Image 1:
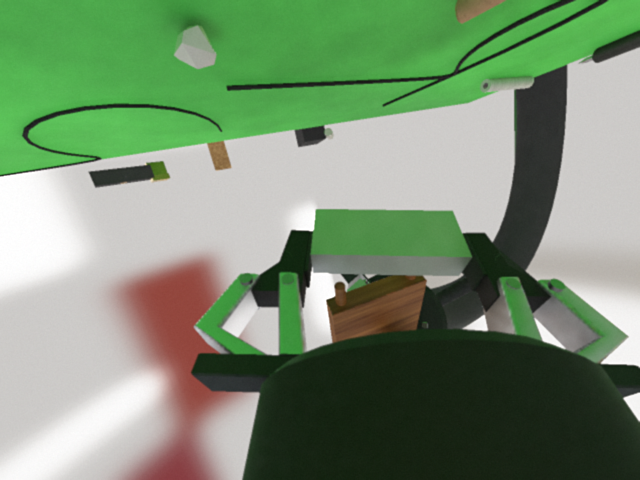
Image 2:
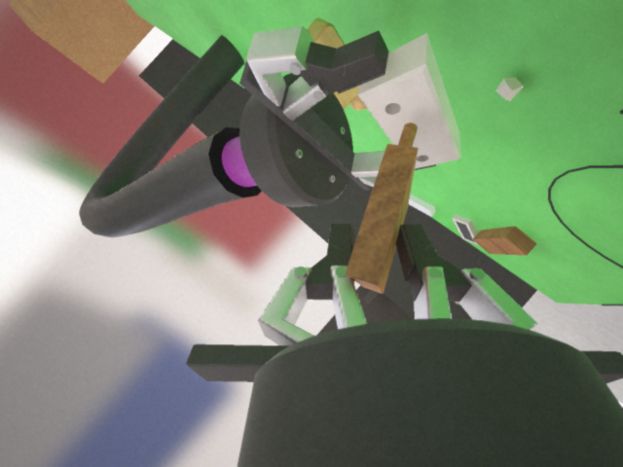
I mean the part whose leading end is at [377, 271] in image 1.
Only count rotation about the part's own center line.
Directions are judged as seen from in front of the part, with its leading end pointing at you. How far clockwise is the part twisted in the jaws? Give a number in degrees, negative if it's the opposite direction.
14
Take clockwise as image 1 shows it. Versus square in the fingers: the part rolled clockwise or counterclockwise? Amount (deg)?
clockwise, 14°
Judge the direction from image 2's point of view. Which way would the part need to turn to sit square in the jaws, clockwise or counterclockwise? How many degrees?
clockwise, 14°
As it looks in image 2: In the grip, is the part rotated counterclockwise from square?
yes
